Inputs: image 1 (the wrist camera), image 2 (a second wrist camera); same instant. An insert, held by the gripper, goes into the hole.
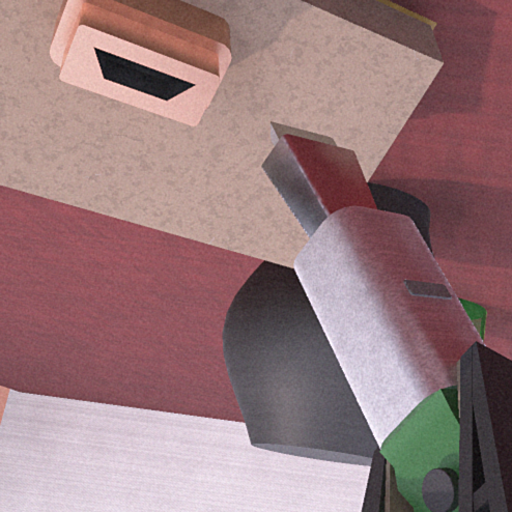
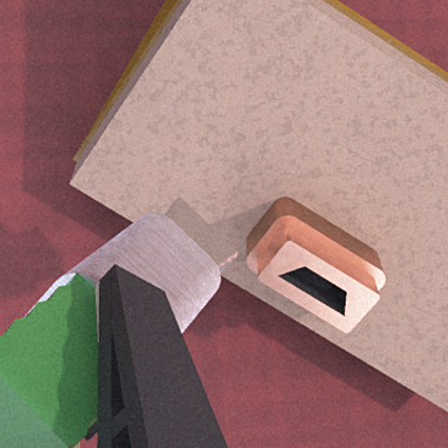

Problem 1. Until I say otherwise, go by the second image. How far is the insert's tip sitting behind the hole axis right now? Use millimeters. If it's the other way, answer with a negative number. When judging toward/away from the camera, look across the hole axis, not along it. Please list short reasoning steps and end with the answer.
The second image: tip at (204, 230), hole at (318, 287)
The first image: tip at (296, 136), hole at (141, 78)
Let g be the gap along the axis, d the offset away from the second image's camera, and s the offset to the right in the second image
s ≈ -20.7 mm
In the second image it looks -13.6 mm out along the axis: 0.51 g + 0.85 d + 0.09 s = -13.6
In the first image it looks 6.1 mm out along the axis: 0.54 g - 0.78 d + 0.33 s = 6.1
Solving: g = 2.1 mm, d = -15.1 mm
=> -15.1

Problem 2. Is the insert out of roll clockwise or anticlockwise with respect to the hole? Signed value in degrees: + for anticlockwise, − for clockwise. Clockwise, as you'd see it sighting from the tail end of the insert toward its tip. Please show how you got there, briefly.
Across its tip, its midline runs from (181, 208) to (227, 252)
Matched to the hole, that would run from (179, 210) to (229, 250)
So it's rolled about 6° clockwise
=> -6

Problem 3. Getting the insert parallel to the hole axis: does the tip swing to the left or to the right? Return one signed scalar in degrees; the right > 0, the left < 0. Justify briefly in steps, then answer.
Tip at (204, 230)
50 mm back along its center line: (107, 323)
If it were straight, that would be at (197, 391)
The difference has a component of 83.4 px to the left
At about 7.05 px/mm, that's 83.4 / 7.05 = 11.8 mm
Its tail end leans asin(11.8 / 50) = 14° that way, so its tip points to the right
=> -14

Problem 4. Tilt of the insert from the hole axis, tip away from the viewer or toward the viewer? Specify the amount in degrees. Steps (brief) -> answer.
Tip at (204, 230)
50 mm back along its center line: (107, 323)
If it were straight, that would be at (197, 391)
The difference has a component of 61.7 px toward the viewer
At about 5.98 px/mm, that's 61.7 / 5.98 = 10.3 mm
Its tail end leans asin(10.3 / 50) = 12° that way, so its tip points away from the viewer
=> away, 12°
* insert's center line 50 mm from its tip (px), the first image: (423, 375)
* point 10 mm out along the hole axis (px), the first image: (138, 114)
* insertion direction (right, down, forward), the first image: [-0.20, -0.68, 0.70]
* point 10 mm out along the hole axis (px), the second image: (323, 315)
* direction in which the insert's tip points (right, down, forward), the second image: [0.37, -0.23, 0.90]
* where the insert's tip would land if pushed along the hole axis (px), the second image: (204, 224)
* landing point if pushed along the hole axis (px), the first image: (295, 127)

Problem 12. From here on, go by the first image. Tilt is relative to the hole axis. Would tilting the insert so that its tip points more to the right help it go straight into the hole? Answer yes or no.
yes

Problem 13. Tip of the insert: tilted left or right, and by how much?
Left by 16°

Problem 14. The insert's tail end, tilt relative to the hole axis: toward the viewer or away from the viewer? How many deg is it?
away, 8°

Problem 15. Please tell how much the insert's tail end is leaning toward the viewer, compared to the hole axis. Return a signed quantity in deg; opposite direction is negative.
-8

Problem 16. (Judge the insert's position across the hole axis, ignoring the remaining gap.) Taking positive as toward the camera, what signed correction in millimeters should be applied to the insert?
+9.3 mm

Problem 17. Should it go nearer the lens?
Yes
